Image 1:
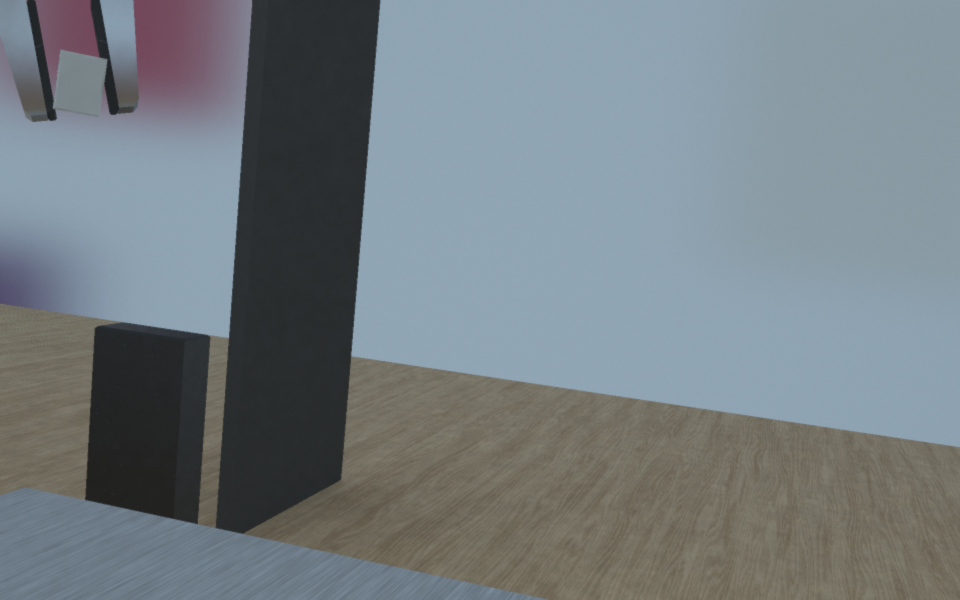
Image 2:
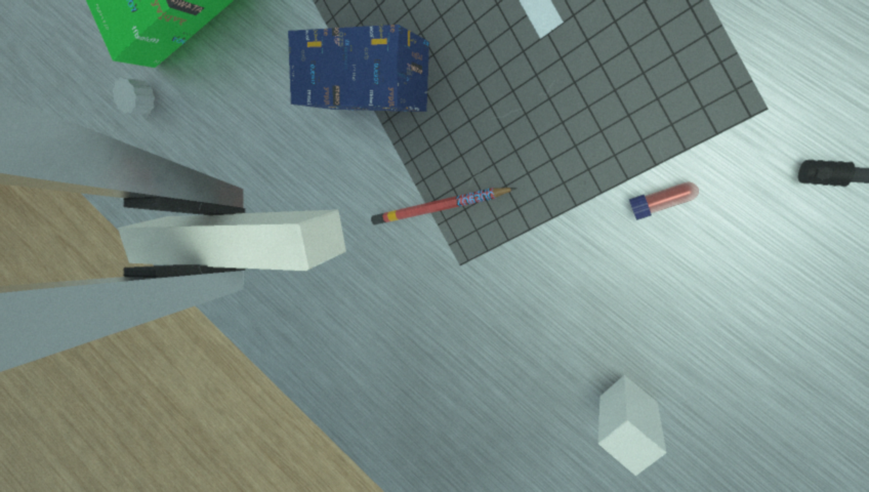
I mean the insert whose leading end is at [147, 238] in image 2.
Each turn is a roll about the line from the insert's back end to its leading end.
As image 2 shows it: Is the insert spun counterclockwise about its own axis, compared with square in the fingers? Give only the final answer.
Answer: yes
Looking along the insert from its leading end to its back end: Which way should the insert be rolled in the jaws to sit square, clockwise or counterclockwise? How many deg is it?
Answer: counterclockwise, 17°
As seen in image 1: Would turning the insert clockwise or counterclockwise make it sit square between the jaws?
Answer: counterclockwise
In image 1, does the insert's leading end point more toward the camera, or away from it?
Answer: toward
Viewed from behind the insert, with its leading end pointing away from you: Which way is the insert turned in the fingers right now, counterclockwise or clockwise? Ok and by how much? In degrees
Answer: counterclockwise, 17°
